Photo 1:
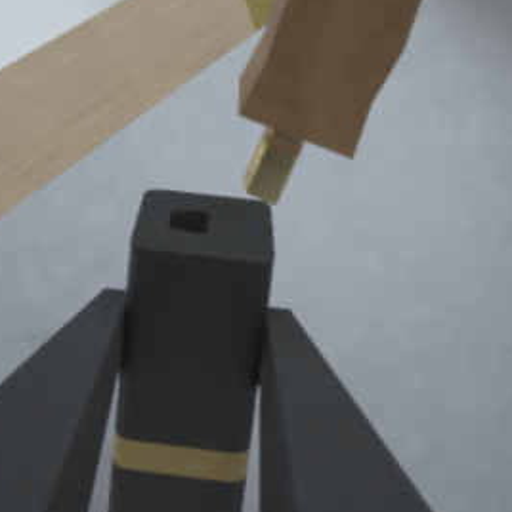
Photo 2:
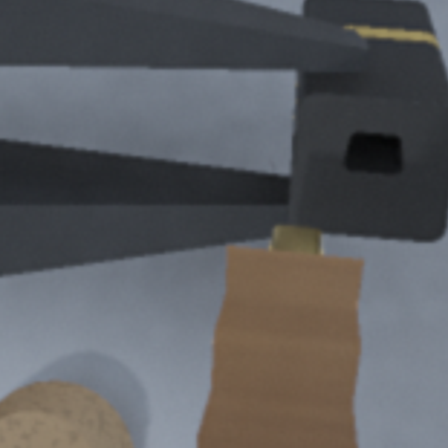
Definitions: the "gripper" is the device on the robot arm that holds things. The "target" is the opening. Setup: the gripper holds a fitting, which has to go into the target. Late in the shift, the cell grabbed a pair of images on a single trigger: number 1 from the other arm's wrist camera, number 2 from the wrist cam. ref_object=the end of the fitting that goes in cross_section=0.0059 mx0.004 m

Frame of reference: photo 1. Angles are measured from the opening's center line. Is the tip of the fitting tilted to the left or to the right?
The tip is tilted to the left.
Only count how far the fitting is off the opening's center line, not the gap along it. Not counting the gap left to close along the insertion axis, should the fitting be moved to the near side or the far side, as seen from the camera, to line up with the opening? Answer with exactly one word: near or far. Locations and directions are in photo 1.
far
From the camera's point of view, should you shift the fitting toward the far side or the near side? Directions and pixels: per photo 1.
The far side
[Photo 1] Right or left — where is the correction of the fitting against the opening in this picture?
Left
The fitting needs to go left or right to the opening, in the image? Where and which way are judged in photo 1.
Left
